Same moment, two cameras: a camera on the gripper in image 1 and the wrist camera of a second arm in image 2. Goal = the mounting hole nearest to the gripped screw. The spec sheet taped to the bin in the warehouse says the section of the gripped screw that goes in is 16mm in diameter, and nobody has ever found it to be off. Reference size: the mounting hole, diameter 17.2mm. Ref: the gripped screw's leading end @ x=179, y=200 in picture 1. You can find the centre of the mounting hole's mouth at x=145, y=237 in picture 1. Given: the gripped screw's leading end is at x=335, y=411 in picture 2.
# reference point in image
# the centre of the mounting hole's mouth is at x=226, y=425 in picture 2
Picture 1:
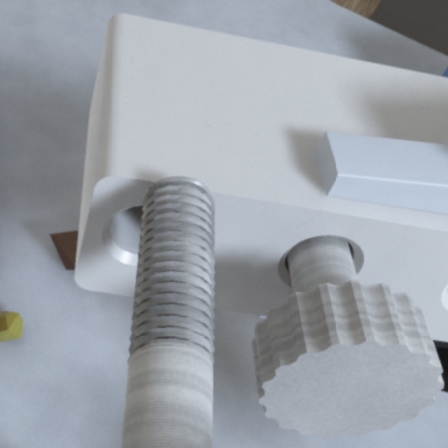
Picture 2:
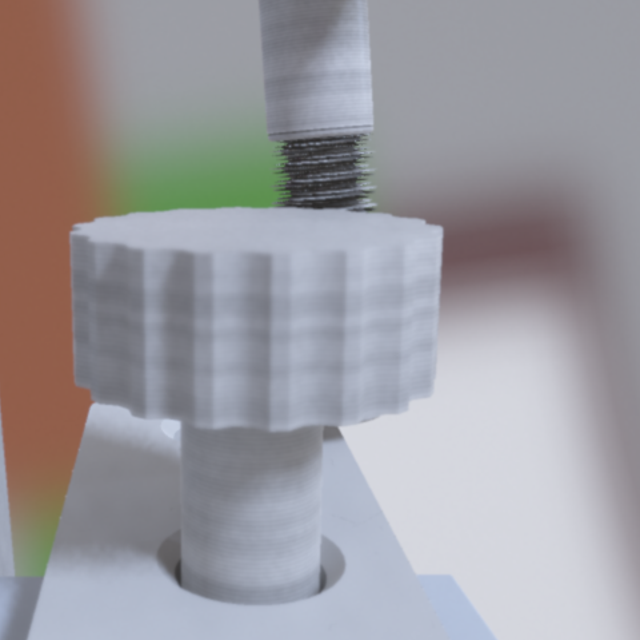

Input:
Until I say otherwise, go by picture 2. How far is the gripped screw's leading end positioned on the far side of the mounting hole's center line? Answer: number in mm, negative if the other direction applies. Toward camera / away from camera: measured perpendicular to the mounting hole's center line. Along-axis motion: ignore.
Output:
-2.0
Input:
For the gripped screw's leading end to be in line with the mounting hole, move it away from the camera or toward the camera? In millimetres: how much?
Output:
away, 2.0 mm
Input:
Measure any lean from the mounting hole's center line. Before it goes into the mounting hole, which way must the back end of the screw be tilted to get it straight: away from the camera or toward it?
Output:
The back end must be tilted 2.4° toward the camera.
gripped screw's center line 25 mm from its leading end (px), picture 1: x=174, y=290
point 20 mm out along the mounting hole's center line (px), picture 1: x=145, y=301
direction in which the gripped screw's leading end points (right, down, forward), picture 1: [0.09, -0.78, 0.62]
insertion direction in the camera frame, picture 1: [0.03, -0.75, 0.67]
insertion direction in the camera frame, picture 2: [0.01, 0.98, 0.20]
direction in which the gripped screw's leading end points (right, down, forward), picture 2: [0.08, 0.99, 0.14]
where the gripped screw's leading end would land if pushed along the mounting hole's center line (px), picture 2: x=335, y=433
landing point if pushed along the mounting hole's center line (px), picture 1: x=178, y=189
